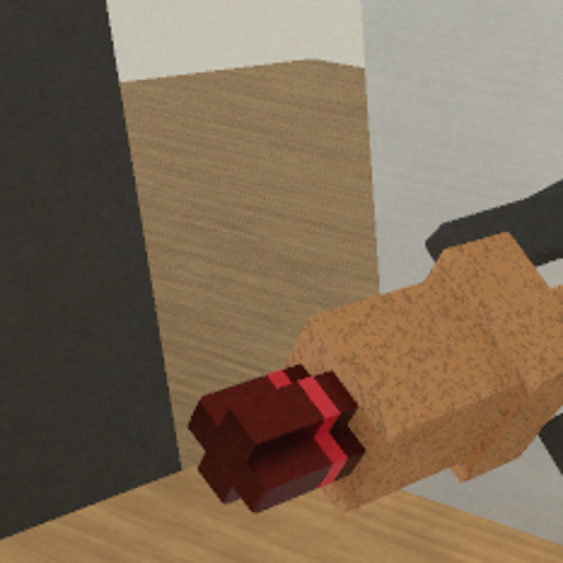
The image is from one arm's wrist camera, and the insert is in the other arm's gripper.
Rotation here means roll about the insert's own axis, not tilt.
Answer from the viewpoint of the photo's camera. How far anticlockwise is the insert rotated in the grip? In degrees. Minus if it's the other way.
9.7

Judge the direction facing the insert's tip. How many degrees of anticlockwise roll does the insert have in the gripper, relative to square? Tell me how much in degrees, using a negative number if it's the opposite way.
9.7

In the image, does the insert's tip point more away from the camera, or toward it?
Toward

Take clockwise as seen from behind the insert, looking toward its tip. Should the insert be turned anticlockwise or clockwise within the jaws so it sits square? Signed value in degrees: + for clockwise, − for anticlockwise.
-9.7
